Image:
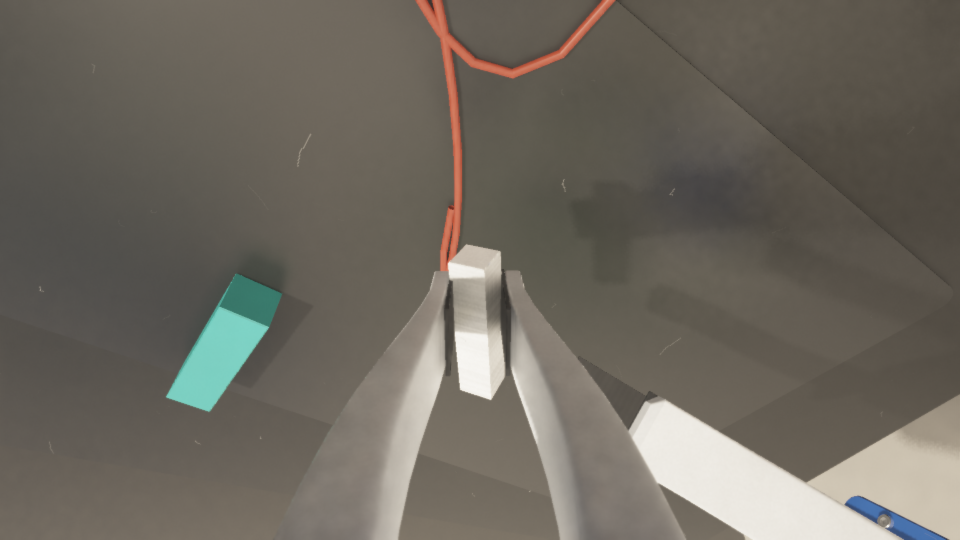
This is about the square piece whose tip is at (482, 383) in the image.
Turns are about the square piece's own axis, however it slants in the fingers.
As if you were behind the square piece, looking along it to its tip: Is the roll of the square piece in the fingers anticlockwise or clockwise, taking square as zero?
Clockwise
